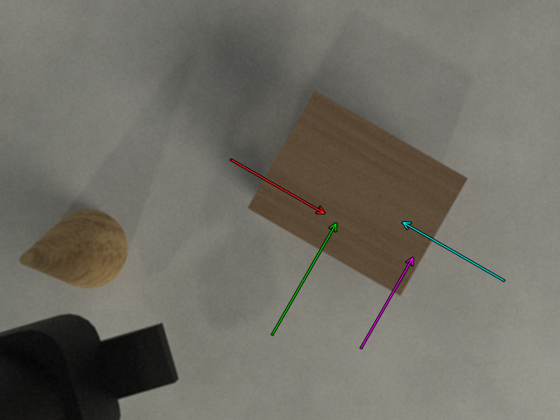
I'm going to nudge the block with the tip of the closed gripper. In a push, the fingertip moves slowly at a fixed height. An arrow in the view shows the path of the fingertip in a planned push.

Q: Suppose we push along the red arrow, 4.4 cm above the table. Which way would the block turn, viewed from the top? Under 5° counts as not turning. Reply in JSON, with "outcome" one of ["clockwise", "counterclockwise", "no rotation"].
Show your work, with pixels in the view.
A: The push goes from (231, 159) to (324, 213).
In the view, it goes mostly right.
The center of mass is at (353, 195).
The push's line passes below the center of mass.
Pushing right, below the center of mass, turns it counterclockwise.
Answer: {"outcome": "counterclockwise"}
